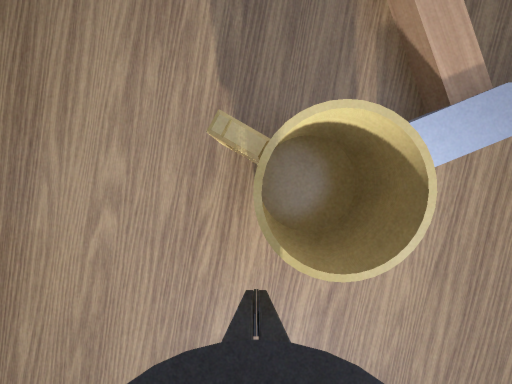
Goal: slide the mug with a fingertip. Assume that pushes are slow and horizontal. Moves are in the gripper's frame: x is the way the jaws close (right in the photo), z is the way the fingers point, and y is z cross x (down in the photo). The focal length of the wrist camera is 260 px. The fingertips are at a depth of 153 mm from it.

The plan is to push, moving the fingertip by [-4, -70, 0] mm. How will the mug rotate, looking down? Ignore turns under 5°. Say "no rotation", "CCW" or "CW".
CW

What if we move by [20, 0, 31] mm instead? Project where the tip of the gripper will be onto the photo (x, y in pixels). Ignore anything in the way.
[284, 277]

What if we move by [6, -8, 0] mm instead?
[266, 285]

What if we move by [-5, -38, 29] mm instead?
[249, 225]

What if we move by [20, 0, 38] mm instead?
[282, 273]

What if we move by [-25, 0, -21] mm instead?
[207, 319]
